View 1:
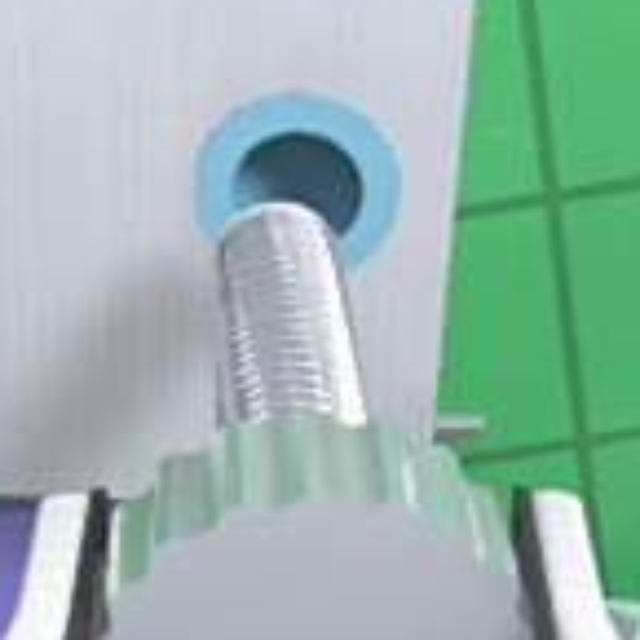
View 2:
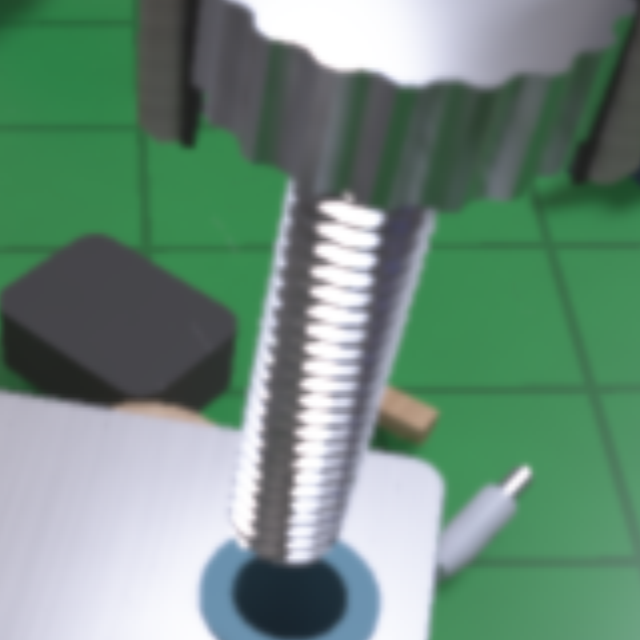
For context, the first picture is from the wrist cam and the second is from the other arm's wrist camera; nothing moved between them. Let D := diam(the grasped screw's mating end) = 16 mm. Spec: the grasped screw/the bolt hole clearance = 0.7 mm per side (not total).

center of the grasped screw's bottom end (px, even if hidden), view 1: (277, 259)
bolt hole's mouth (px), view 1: (297, 192)
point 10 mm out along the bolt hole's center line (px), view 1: (298, 226)
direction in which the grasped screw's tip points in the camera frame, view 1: [-0.09, -0.51, 0.85]
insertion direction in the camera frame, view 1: [-0.04, -0.51, 0.86]
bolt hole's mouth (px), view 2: (289, 594)
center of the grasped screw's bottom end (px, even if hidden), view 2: (284, 520)
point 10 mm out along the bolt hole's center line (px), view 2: (298, 550)
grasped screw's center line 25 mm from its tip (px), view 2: (317, 386)
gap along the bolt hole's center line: 17 mm
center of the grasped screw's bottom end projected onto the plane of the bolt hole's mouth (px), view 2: (271, 596)
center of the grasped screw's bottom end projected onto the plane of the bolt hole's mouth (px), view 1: (277, 199)

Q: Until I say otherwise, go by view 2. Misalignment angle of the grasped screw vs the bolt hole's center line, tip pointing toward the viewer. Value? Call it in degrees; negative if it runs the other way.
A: 0

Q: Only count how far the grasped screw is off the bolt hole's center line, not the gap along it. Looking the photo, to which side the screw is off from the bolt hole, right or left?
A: Left

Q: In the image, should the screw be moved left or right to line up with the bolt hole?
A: Right

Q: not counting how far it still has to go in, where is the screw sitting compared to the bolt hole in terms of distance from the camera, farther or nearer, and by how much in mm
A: nearer, 1 mm

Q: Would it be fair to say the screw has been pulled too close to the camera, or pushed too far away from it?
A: pulled

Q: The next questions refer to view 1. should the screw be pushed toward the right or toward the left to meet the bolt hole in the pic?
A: toward the right

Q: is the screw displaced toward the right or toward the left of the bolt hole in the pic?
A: toward the left
